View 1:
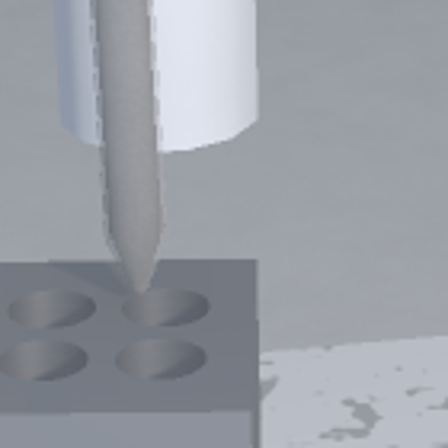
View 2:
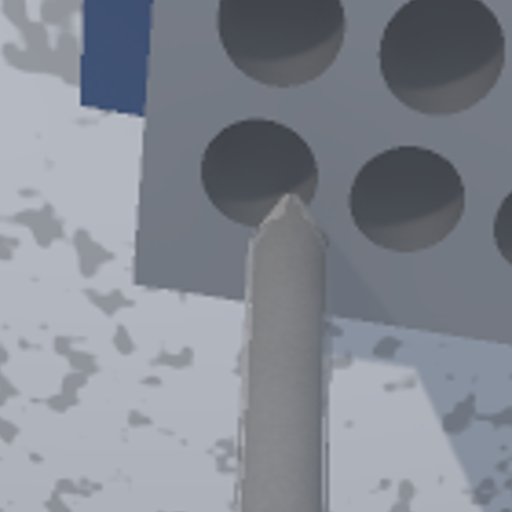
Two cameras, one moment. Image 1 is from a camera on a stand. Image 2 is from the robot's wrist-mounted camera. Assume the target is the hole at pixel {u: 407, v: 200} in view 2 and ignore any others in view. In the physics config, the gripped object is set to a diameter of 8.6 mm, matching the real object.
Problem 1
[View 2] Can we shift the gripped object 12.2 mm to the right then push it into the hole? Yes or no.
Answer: No. Tilt the gripped object's back end 5.3° nearer to the camera, pivoting on its tip. Then make that move, and guide it straight in.

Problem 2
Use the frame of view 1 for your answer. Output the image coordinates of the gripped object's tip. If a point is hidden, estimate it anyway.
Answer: (139,290)

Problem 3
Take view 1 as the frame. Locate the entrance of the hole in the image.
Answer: (51,309)

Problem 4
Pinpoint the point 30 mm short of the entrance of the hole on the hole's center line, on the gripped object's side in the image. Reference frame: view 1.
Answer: (39,107)

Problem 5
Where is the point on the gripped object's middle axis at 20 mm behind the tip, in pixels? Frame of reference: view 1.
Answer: (130,152)

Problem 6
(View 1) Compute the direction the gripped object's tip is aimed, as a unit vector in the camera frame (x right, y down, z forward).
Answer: [0.06, 0.93, 0.37]

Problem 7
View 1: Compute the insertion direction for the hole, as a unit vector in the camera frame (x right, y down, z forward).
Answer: [0.04, 0.89, 0.45]

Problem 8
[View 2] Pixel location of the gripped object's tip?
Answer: (291,202)

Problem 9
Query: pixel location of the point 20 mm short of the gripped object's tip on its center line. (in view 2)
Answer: (286,337)

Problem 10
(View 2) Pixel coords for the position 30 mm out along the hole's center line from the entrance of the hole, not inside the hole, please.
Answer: (411,385)

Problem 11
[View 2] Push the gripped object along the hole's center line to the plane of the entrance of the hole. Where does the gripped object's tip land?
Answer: (292,189)

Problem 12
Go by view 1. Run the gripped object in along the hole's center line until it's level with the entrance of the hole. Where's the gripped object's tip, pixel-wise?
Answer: (140,304)

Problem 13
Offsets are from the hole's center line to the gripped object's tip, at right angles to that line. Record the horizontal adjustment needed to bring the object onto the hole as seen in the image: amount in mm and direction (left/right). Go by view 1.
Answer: 12.3 mm left
